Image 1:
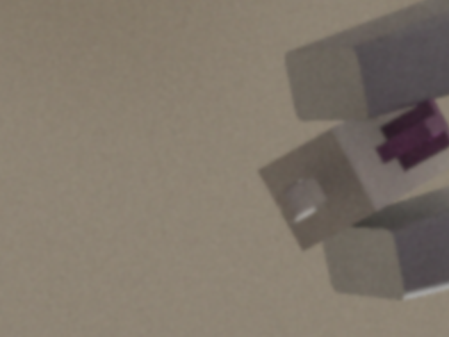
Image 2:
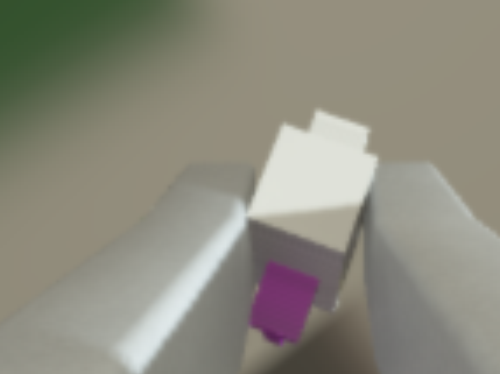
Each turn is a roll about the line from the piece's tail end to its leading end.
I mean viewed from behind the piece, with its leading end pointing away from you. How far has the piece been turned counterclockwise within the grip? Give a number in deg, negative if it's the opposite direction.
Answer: -19.8
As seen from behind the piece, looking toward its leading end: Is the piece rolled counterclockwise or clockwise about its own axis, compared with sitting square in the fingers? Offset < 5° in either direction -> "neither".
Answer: Clockwise
